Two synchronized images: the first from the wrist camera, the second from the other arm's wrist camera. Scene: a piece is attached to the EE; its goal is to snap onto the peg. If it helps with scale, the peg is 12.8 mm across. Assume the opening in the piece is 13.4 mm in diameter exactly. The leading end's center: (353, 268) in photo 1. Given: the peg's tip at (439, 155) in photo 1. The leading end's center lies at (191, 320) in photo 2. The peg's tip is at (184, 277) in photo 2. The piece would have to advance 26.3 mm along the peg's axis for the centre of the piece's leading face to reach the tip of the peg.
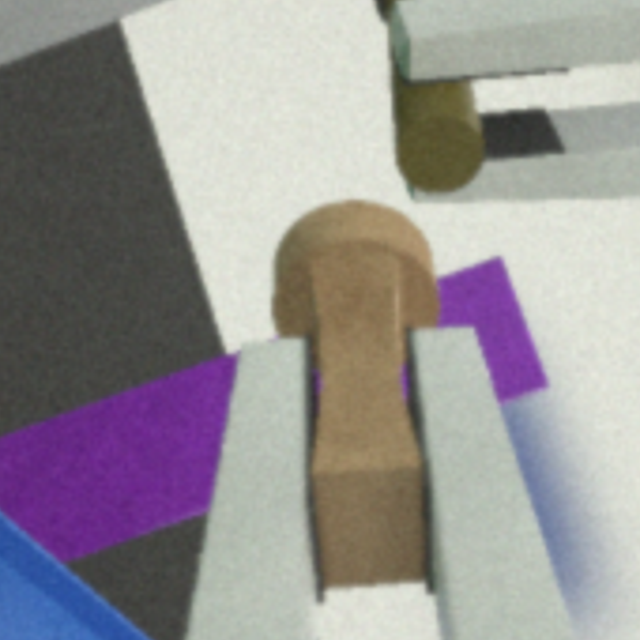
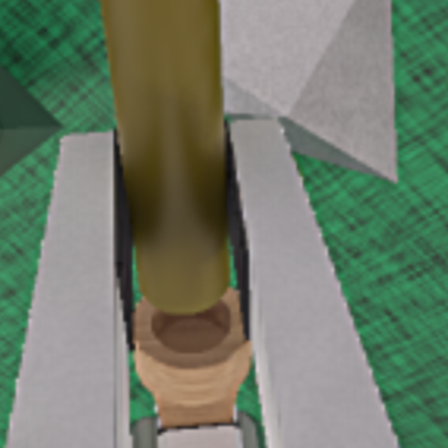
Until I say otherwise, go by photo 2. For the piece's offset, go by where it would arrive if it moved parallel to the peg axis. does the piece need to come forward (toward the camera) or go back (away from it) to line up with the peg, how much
forward, 12.3 mm
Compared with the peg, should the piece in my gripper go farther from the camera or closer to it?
It should go closer to the camera.
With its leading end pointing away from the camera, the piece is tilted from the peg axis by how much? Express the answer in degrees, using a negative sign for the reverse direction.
+2
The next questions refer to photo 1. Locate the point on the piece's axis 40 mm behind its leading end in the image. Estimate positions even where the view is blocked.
(368, 493)
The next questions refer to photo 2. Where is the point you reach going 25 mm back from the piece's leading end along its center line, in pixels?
(195, 409)
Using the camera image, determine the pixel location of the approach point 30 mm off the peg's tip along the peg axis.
(194, 398)
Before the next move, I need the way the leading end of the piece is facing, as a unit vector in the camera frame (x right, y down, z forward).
[-0.01, -0.76, -0.65]
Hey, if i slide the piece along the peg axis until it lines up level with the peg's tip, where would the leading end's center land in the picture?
(182, 211)
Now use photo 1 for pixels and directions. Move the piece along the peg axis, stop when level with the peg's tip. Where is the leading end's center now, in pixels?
(353, 162)
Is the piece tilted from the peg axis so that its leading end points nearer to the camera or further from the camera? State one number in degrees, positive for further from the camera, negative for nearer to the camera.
+1
